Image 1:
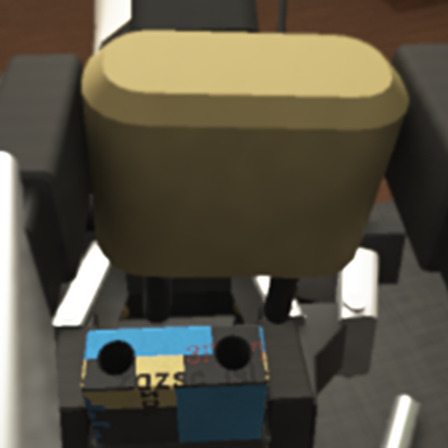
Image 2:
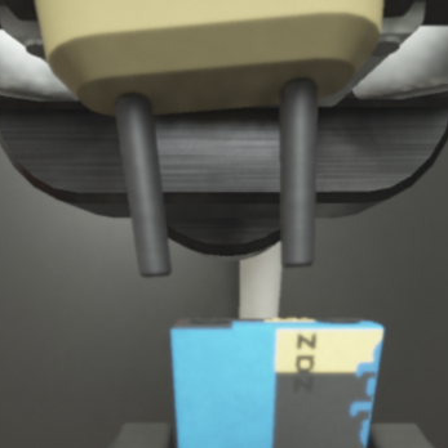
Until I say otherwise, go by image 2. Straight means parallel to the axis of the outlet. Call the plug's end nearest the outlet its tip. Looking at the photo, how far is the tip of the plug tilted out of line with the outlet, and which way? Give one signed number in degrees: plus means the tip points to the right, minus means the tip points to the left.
4°

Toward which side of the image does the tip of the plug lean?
Right

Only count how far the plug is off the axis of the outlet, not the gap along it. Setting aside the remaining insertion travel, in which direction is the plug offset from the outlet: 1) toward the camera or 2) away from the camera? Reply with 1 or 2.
1

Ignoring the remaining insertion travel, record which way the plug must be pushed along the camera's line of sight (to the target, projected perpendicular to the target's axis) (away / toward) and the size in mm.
Away, 3.3 mm

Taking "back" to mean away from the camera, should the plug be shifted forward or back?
back

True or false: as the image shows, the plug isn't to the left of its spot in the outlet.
False
